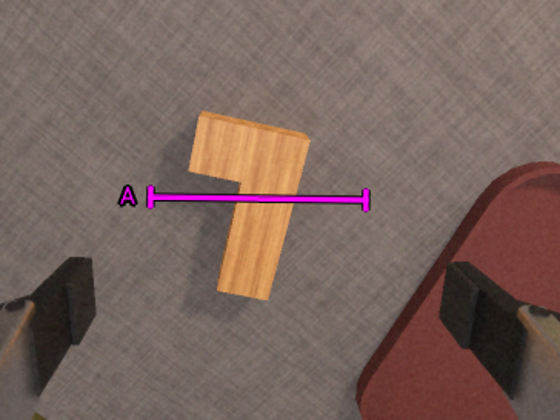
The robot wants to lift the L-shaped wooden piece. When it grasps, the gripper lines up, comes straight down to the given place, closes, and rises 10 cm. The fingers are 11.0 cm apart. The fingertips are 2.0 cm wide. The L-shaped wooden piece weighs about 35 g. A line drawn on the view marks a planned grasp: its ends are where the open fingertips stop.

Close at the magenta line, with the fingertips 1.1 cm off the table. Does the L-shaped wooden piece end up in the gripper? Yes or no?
Yes
